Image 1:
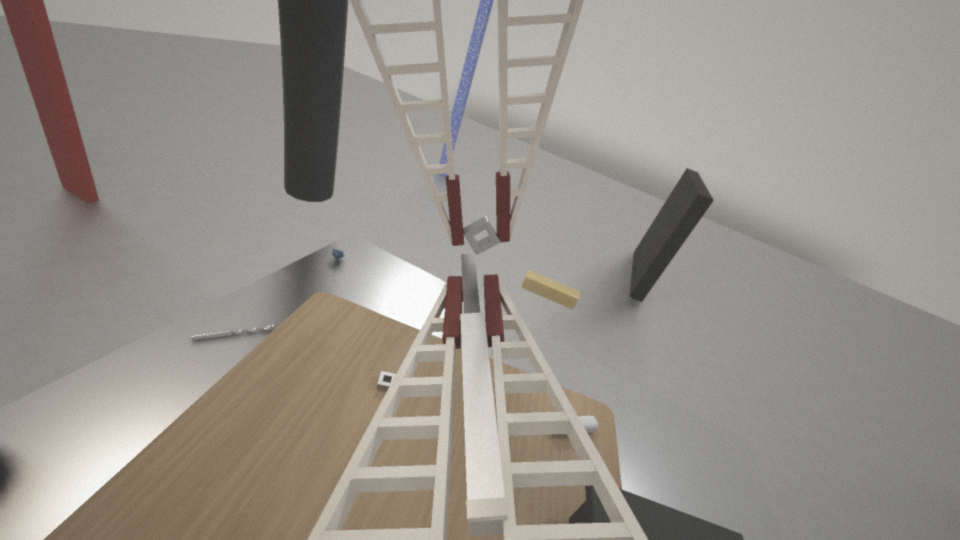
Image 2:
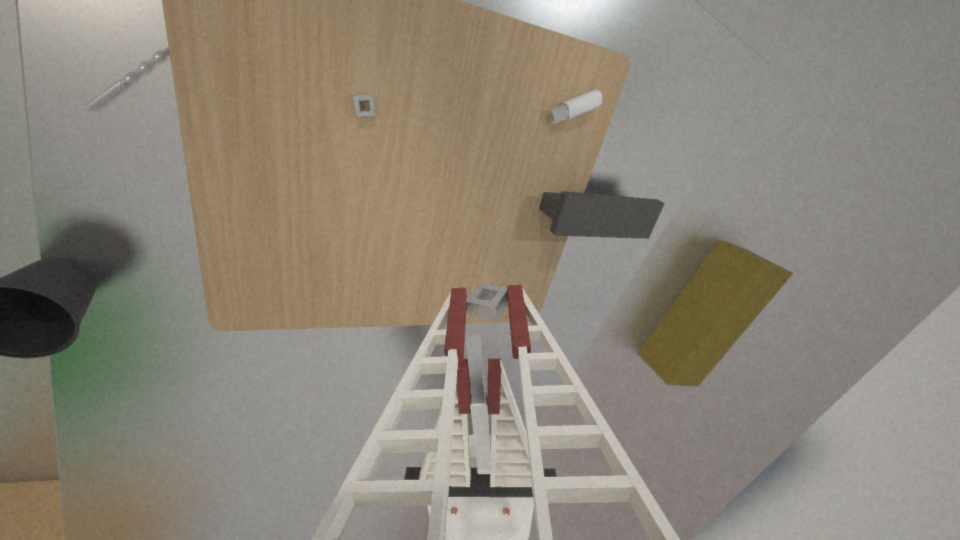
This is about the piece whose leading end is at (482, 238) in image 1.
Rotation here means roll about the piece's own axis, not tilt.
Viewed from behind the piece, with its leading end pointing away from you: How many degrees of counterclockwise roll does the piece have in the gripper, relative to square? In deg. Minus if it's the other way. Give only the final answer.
-25
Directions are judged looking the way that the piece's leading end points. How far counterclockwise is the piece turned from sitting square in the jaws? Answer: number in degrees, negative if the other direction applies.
-25
